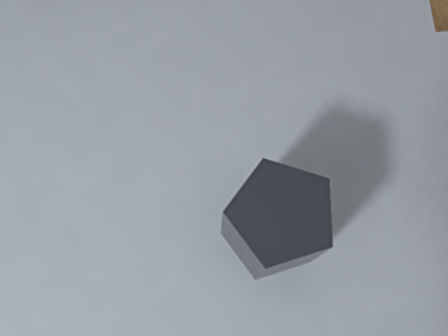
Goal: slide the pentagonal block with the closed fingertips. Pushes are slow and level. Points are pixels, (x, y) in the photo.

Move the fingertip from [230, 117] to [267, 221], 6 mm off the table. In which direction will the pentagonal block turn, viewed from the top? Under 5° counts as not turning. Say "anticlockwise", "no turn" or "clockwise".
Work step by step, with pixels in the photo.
In the photo, it goes mostly down.
The center of mass is at [275, 223]. Projected to the push's height, it's at [271, 230].
The push's line passes through the center of mass.
Pushing down, through the center of mass, slides it with almost no turn.
Answer: no turn
